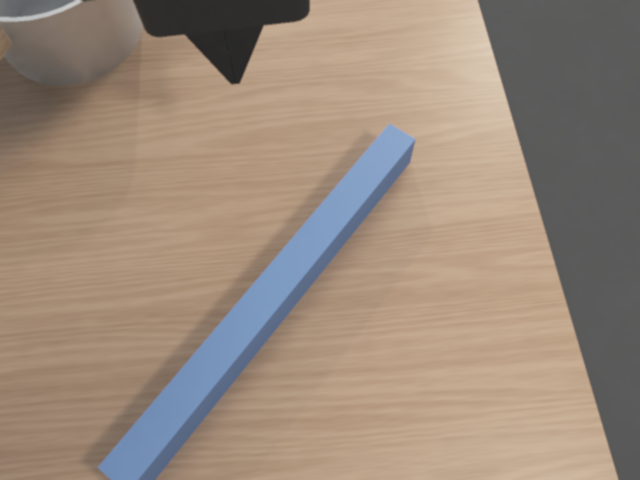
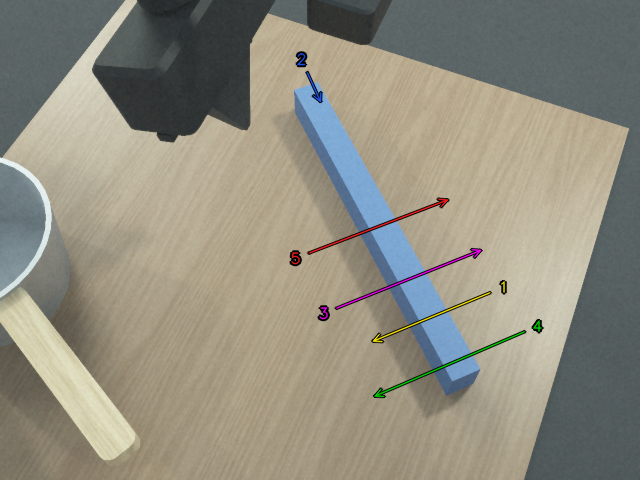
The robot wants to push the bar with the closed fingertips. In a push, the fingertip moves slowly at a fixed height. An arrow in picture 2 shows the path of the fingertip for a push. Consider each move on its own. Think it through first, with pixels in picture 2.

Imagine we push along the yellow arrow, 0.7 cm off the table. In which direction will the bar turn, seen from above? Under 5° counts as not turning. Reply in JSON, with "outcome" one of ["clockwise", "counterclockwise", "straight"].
Center of mass: (376, 225)
Path: (490, 292) to (373, 340)
Looking along the push, its line passes 7.6 cm left of the center of mass.
Pushing on the left turns it clockwise.
Answer: {"outcome": "clockwise"}

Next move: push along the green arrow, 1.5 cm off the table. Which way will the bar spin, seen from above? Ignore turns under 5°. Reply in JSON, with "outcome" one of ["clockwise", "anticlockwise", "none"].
Center of mass: (376, 225)
Path: (524, 331) to (375, 395)
Looking along the push, its line passes 11.3 cm left of the center of mass.
Pushing on the left turns it clockwise.
Answer: {"outcome": "clockwise"}
